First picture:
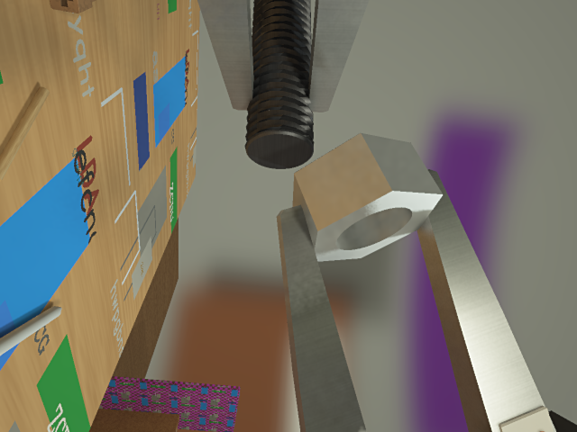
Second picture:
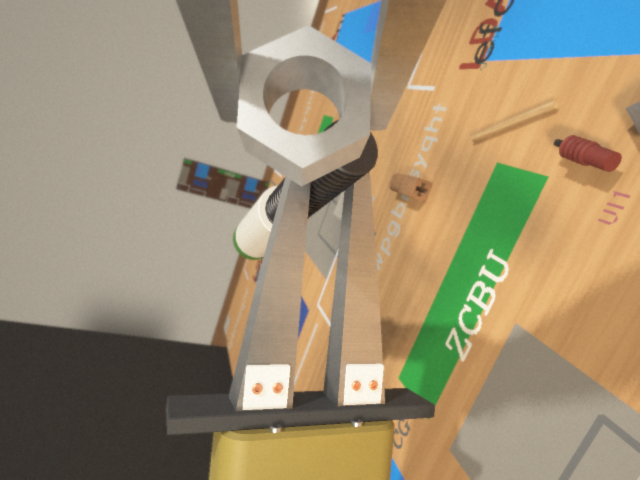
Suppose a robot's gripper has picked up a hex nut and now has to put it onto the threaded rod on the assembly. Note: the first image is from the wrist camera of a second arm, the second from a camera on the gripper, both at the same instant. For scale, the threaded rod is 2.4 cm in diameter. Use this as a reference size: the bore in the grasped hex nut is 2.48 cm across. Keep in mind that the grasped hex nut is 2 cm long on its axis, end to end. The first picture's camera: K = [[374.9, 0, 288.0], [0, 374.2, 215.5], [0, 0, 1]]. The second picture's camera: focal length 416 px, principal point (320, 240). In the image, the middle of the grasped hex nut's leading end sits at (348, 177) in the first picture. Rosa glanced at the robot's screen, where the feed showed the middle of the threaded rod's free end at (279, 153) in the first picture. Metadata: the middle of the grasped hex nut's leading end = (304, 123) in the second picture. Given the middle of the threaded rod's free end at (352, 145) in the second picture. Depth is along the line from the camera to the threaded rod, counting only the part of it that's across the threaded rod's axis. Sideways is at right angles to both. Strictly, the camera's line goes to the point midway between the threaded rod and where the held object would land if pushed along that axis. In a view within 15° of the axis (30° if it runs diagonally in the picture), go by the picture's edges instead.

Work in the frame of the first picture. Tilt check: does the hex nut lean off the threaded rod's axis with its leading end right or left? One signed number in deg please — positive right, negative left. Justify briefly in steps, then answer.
Leading end at (348, 177)
20 mm back along its center line: (373, 229)
If it were straight, that would be at (351, 234)
The difference has a component of 21.4 px right
At about 3.29 px/mm, that's 21.4 / 3.29 = 6.5 mm
Its rear end leans asin(6.5 / 20) = 19° that way, so its leading end points left
=> -19

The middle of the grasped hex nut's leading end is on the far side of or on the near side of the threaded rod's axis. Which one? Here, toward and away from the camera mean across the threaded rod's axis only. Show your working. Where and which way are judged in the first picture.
The first picture: leading end at (348, 177), threaded rod at (279, 153)
The second picture: leading end at (304, 123), threaded rod at (352, 145)
Let g be the gap along the axis, d the offset away from the first picture's camera, and s the offset to the right in the first picture
s ≈ 22.6 mm
In the first picture it looks 7.6 mm out along the axis: 0.84 g + 0.53 d - 0.06 s = 7.6
In the second picture it looks -16.7 mm across the axis (down is positive): -0.74 d - 0.67 s = -16.7
Solving: g = 9.3 mm, d = 2.1 mm
=> Far side

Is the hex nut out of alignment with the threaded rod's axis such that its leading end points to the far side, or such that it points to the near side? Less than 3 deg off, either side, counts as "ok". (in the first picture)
Far side
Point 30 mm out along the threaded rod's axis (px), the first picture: (278, 236)
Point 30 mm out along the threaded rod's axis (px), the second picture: (394, 105)
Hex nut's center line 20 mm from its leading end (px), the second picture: (305, 95)
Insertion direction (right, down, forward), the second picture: [-0.37, 0.22, 0.90]
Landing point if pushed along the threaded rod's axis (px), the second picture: (295, 135)
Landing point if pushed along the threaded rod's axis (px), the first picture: (346, 154)

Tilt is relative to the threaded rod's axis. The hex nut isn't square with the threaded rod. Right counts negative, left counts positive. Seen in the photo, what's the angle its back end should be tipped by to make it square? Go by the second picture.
-11°

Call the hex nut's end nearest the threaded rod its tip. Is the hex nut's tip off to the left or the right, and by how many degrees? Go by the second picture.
The right, 11°

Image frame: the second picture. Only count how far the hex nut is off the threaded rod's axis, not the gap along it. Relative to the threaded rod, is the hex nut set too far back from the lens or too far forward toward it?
Too far forward toward the lens, 13.7 mm.
